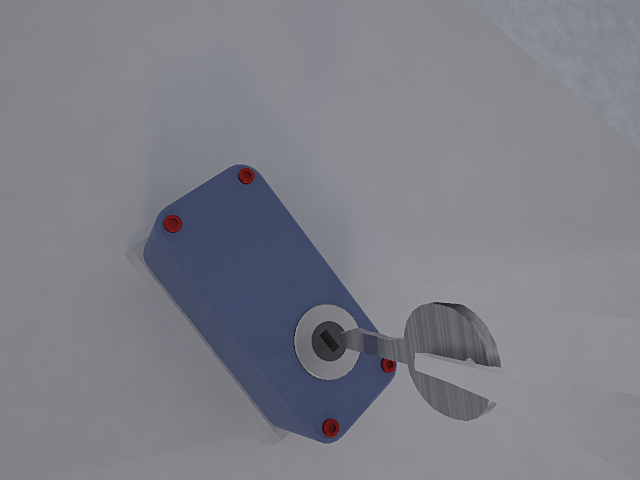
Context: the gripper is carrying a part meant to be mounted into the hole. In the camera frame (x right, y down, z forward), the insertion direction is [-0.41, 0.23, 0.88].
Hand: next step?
Swing the part's tail end 10 degrees up in the image and 5 degrees toward the camera, pivoting on its tip. Roll it 27 degrees counterclockwise, as seen from its tail end. Shift the part 1.4 mm down in the image and 1.9 mm toward the camera. Then slide it straight in.
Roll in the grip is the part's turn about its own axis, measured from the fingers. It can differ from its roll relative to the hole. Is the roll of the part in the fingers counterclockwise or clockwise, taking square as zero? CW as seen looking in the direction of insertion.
Counterclockwise
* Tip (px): (341, 335)
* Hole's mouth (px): (329, 341)
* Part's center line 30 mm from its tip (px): (406, 349)
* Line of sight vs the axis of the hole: 26 degrees
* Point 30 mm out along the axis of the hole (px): (380, 336)
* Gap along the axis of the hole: 4.7 mm
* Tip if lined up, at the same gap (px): (336, 340)
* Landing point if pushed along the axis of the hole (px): (334, 336)
